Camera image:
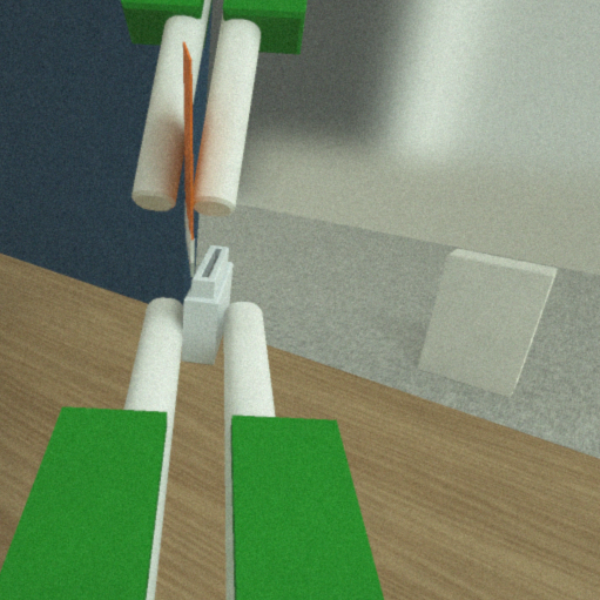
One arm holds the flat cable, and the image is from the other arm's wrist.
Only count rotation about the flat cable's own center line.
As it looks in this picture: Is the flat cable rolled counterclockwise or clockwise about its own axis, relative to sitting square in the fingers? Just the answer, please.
counterclockwise

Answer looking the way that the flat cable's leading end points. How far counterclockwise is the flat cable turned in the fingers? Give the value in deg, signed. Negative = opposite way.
14.4

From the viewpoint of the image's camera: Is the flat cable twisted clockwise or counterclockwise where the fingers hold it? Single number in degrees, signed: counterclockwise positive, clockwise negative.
14.4

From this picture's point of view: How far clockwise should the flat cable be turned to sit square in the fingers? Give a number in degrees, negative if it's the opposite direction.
14.4
